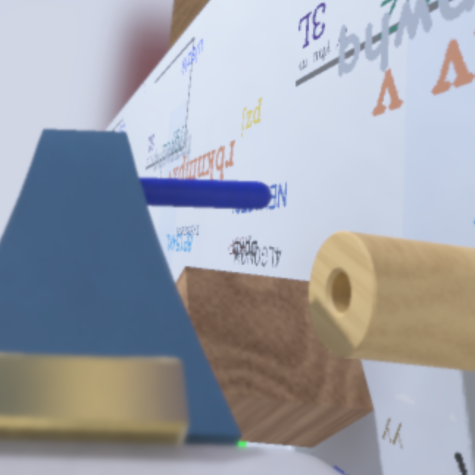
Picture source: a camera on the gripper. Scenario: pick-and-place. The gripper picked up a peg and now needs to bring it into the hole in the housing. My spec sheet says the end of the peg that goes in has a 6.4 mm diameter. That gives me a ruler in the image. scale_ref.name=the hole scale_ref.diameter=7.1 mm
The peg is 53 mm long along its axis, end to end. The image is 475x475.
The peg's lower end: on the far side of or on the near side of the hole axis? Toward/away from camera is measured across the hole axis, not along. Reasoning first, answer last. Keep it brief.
Tip at (270, 196), hole at (337, 292)
Gap along the axis ≈ 3.0 mm
Pushed straight in, it lands at (283, 197)
Its miss has a component of 61.0 px to the far side
Scale that way ≈ 2.42 px/mm
Offset = 61.0 / 2.42 = 25.2 mm
Answer: Far side
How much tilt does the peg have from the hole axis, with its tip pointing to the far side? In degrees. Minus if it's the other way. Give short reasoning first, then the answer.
If it were straight, the peg would be seen about 67° from end-on
It's seen about 72° from end-on
Its tail end leans 72 - 67 = 5° to the far side, so its tip points to the near side
Answer: -5
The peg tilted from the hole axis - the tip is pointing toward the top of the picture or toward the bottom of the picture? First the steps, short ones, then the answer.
Tip at (270, 196)
20 mm back along its center line: (181, 192)
If it were straight, that would be at (183, 184)
The difference has a component of 8.4 px toward the bottom of the picture
At about 4.54 px/mm, that's 8.4 / 4.54 = 1.9 mm
Its tail end leans asin(1.9 / 20) = 5° that way, so its tip points toward the top of the picture
Answer: Up
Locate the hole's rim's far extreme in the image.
(327, 289)
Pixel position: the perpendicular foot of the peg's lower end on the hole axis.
(321, 290)
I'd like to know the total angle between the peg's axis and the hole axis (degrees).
8 degrees
